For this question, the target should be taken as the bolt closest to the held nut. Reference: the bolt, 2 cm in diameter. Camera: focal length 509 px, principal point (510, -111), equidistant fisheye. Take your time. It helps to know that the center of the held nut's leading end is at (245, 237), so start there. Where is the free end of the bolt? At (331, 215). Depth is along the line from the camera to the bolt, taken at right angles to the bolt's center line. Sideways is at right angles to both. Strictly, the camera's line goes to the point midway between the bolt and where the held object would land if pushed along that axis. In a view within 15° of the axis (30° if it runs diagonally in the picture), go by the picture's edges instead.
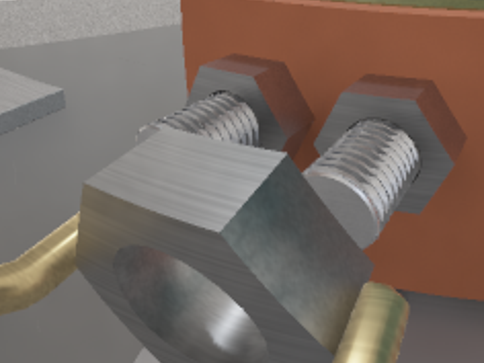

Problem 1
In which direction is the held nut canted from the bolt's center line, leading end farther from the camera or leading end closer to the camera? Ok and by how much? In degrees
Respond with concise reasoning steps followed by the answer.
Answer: If it were straight, the held nut would be seen about 50° from end-on
It's seen about 50° from end-on
Its back end leans 50 - 50 = 0°
Answer: 0 deg
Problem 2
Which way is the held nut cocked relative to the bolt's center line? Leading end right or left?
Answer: Left
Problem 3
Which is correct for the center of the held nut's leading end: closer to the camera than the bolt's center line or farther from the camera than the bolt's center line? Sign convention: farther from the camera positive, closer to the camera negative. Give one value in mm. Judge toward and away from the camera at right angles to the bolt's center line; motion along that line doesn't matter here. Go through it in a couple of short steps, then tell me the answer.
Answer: Leading end at (245, 237), bolt at (331, 215)
Gap along the axis ≈ 30.4 mm
Pushed straight on, it lands at (333, 155)
Its miss has a component of 47.0 px closer to the camera
Scale that way ≈ 3.83 px/mm
Offset = 47.0 / 3.83 = 12.3 mm
Answer: -12.3
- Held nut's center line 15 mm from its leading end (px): (193, 305)
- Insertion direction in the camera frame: [0.10, 0.07, 0.99]
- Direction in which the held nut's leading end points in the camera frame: [0.01, -0.01, 1.00]
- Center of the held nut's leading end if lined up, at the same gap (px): (252, 305)
